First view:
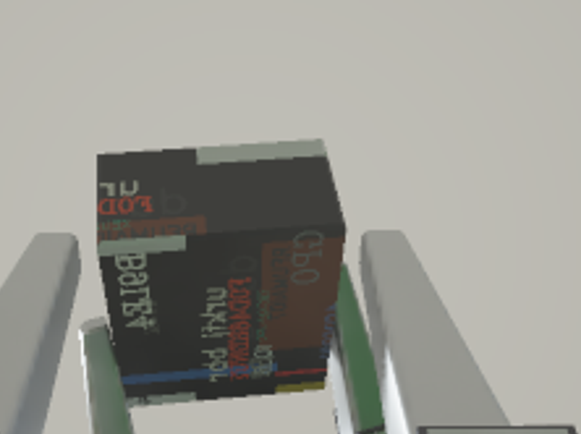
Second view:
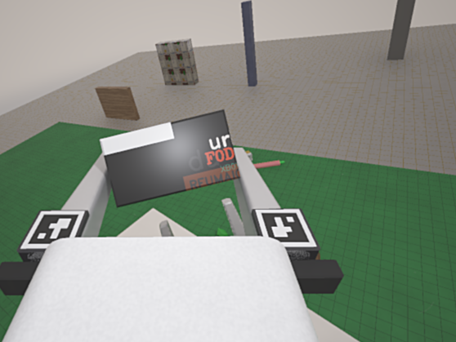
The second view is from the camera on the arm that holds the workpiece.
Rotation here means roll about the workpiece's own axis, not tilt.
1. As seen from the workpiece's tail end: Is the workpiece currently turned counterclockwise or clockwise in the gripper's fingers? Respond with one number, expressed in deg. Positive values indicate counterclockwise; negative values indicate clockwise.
13
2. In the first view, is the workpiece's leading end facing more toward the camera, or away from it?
toward
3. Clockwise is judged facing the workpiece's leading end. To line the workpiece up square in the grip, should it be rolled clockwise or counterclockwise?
counterclockwise
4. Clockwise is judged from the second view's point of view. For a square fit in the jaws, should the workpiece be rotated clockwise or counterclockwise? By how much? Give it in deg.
clockwise, 13 degrees
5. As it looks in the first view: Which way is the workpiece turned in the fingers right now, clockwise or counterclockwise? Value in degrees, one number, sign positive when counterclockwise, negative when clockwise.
-13
